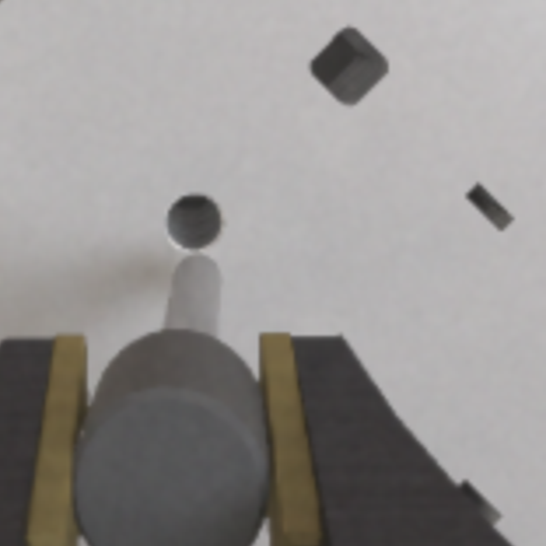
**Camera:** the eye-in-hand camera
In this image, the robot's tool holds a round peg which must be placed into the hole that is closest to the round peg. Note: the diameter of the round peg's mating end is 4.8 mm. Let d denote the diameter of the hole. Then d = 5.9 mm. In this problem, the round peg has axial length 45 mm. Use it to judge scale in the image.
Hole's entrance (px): [194, 222]
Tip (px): [197, 278]
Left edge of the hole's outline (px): [166, 222]
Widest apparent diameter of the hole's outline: 56 px
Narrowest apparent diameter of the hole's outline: 55 px
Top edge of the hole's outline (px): [194, 195]
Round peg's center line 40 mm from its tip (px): [172, 457]
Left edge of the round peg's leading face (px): [173, 277]
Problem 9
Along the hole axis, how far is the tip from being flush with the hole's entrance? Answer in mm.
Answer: Unclear from nearly end-on: about 4 to 17 mm. A look from the side would settle it.
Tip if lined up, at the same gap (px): [195, 238]
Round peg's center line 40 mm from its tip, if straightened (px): [214, 456]
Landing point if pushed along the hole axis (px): [195, 260]
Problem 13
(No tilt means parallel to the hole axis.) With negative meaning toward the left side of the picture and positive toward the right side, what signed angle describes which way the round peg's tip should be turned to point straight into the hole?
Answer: -4°
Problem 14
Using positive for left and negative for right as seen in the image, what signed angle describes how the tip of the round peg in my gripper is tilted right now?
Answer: -4°
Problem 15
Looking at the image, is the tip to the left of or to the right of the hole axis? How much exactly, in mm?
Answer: Right, 0.2 mm
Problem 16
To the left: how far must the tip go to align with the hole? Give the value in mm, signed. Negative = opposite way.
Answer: +0.2
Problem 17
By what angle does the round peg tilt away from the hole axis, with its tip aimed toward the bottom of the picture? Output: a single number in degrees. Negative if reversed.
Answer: 0
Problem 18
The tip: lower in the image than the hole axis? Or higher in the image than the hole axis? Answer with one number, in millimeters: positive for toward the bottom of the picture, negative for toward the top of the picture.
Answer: +3.9
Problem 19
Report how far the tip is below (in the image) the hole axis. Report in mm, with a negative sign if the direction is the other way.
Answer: +3.9
